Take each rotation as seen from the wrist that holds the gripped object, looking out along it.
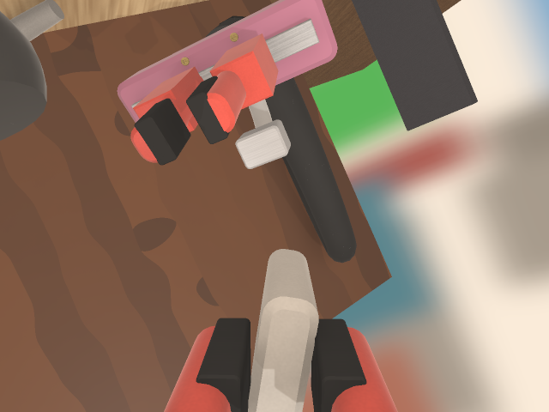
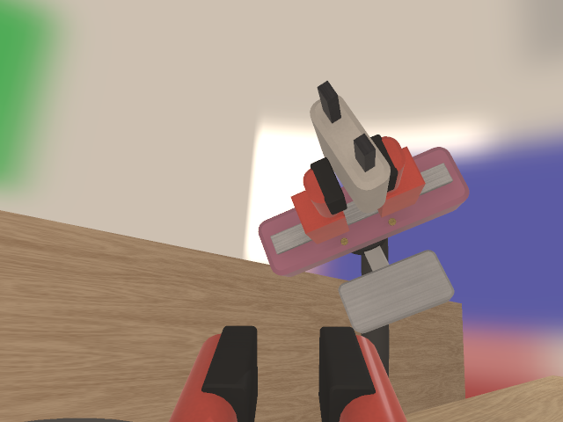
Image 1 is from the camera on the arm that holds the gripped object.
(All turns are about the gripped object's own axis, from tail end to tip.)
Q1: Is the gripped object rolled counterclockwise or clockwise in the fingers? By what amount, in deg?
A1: Clockwise, 9 deg
